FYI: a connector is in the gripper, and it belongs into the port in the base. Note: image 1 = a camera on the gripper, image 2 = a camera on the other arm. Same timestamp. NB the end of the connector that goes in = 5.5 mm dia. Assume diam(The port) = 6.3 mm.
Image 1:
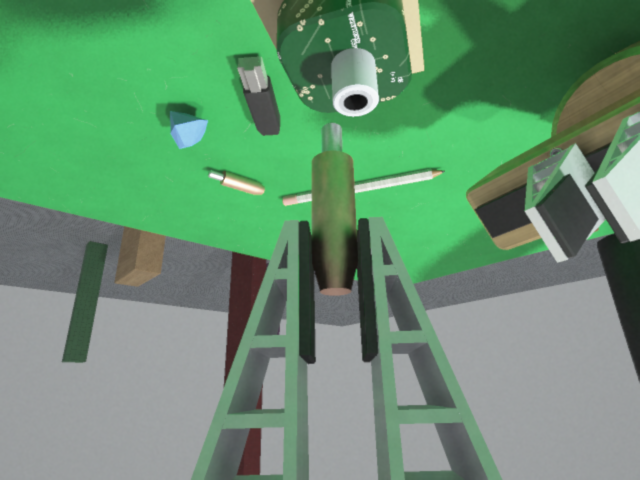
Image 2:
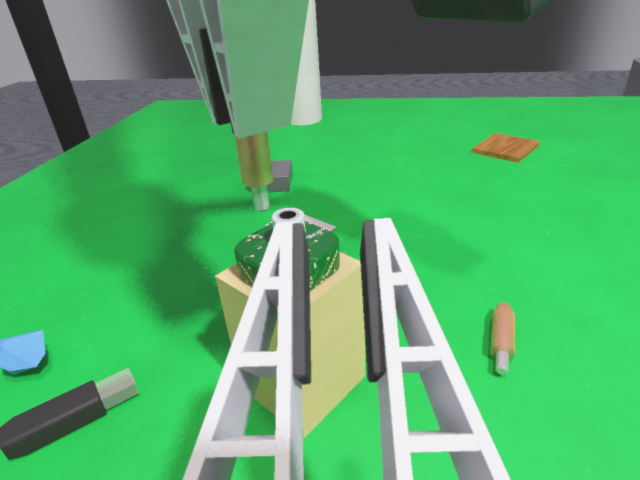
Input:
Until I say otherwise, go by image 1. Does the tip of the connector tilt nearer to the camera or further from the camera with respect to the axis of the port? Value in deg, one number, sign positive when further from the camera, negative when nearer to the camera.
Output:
0
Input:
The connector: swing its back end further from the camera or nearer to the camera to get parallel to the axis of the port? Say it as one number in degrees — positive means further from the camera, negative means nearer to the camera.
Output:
0
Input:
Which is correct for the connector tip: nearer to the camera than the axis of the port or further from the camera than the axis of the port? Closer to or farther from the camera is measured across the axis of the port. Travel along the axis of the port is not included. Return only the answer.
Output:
further
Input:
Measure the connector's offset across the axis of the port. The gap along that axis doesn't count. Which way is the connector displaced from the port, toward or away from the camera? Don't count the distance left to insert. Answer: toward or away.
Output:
away
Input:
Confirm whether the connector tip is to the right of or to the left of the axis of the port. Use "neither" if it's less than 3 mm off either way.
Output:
left
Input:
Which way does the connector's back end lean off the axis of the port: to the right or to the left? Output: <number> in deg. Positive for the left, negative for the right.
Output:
1
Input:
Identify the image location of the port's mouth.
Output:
(355, 102)
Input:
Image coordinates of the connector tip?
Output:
(331, 127)
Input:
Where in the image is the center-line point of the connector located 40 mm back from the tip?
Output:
(335, 271)
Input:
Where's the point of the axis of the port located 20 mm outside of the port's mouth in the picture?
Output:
(360, 171)
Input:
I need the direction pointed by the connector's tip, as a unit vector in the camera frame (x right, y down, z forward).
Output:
[-0.01, -0.93, 0.38]
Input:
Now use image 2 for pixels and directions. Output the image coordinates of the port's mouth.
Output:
(287, 214)
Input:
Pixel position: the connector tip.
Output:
(262, 208)
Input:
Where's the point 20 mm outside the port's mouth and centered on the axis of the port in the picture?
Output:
(281, 162)
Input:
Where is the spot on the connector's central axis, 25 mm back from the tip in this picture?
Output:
(252, 141)
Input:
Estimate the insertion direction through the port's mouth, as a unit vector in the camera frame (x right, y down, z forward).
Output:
[0.06, 0.85, 0.53]
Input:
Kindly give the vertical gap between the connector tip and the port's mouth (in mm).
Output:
2 mm
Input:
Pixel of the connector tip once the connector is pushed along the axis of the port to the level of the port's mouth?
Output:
(262, 214)
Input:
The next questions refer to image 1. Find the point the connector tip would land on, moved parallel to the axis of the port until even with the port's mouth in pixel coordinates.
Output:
(331, 120)
